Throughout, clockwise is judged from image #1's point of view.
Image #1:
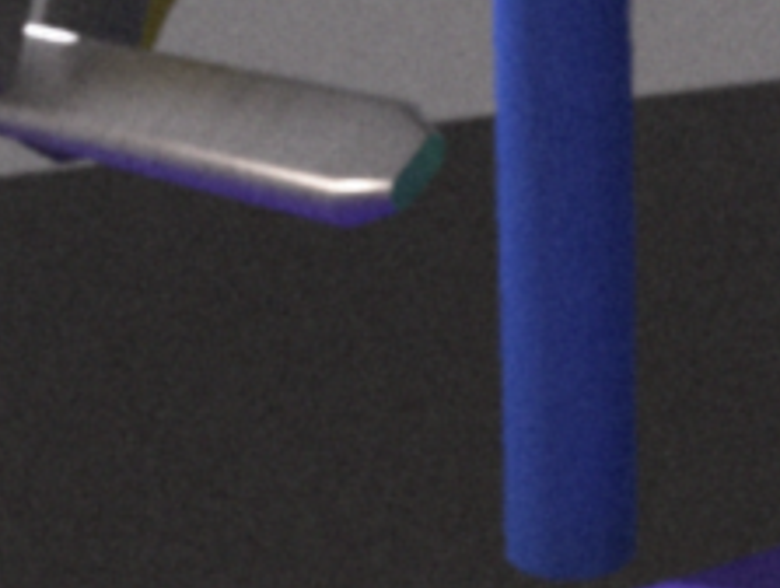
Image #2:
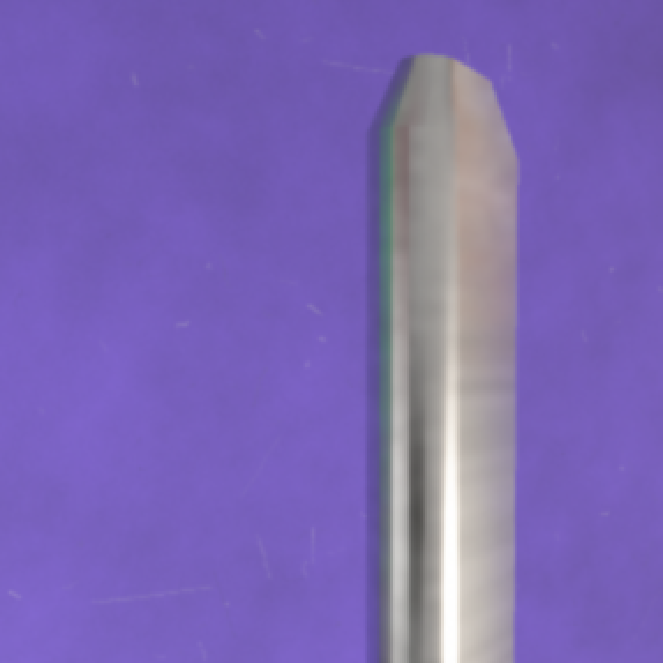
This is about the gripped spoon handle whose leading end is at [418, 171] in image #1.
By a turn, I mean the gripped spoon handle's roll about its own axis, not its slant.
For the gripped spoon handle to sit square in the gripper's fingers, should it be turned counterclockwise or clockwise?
Counterclockwise
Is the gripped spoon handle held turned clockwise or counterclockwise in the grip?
Clockwise
